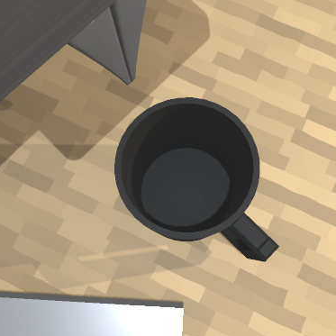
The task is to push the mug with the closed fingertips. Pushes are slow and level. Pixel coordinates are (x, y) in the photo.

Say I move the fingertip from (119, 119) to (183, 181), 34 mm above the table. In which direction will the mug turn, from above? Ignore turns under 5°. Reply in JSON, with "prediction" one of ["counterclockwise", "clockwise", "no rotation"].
{"prediction": "no rotation"}
